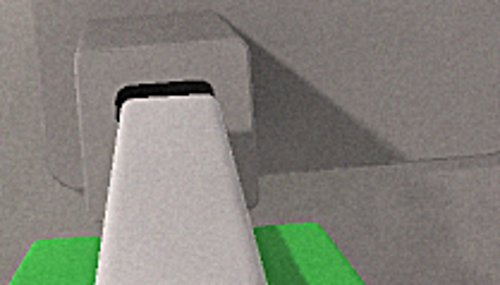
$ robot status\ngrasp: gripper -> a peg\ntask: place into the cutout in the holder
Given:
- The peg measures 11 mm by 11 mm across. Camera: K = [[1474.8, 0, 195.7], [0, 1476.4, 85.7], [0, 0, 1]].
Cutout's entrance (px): (167, 131)
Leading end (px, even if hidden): (171, 143)
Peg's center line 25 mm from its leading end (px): (174, 191)
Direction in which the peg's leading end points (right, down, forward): [-0.03, -0.14, 0.99]

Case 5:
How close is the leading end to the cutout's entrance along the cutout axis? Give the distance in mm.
Unclear from nearly end-on: roughly 1 to 19 mm. A side view would settle it.
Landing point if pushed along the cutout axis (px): (168, 131)

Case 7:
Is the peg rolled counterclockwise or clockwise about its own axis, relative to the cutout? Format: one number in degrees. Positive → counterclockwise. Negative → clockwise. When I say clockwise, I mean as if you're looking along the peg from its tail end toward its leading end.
-1.0

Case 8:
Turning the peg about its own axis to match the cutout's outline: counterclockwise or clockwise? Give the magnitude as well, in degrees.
1.0° counterclockwise

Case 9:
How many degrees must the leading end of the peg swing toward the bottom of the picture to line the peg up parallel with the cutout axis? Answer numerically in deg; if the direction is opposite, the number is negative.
1.1

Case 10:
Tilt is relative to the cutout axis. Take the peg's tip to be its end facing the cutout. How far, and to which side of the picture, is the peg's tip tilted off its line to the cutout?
1.8° to the right
